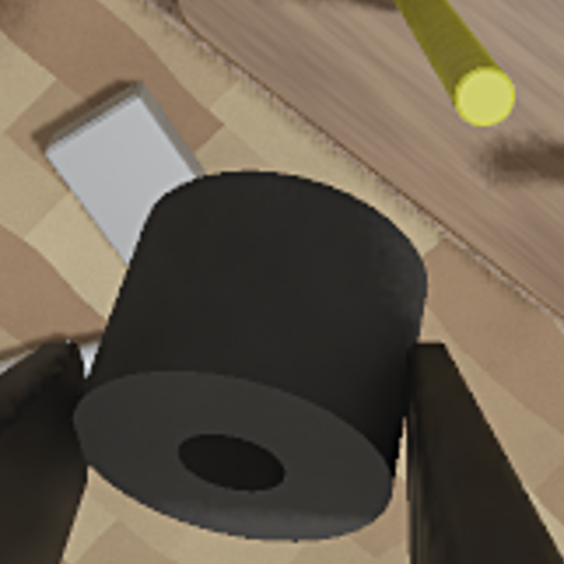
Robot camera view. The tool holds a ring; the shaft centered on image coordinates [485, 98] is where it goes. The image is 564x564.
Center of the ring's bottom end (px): [284, 265]
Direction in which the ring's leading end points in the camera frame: [0.17, -0.71, 0.68]
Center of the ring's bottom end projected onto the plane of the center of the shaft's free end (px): [281, 222]
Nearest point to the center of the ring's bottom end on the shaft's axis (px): [506, 130]
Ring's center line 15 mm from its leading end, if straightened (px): [290, 334]

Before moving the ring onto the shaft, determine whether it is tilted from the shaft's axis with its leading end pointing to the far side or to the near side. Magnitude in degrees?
26° to the near side

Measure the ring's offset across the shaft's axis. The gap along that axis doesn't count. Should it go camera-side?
Yes.

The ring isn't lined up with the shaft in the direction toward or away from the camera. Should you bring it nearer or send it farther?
Nearer

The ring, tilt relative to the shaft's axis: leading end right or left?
Right

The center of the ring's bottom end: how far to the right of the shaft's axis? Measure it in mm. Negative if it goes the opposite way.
-23.8

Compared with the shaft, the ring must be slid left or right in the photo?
Right
